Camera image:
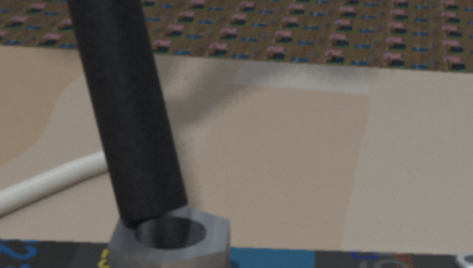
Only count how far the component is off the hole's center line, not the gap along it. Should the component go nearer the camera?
Yes
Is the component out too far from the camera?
Yes
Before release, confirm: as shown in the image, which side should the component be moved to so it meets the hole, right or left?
Right
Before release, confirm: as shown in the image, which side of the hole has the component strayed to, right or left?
Left
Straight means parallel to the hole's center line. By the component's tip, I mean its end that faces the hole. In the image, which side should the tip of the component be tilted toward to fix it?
Left
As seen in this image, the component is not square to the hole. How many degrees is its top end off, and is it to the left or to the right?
11 degrees, to the left
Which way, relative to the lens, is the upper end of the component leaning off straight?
Away from the lens
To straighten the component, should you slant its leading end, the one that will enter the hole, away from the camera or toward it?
away
